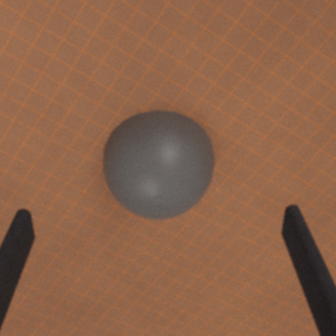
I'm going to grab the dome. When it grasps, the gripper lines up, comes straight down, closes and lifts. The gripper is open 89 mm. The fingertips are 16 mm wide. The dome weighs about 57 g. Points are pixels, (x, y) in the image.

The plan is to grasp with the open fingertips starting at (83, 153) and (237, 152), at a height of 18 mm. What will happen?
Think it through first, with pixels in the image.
Way in: clear.
The fingers overlap it by 16 mm from their tips.
They meet a corner or a slope.
That's too steep for friction to hold.
Answer: It slips out of the fingers as they lift.
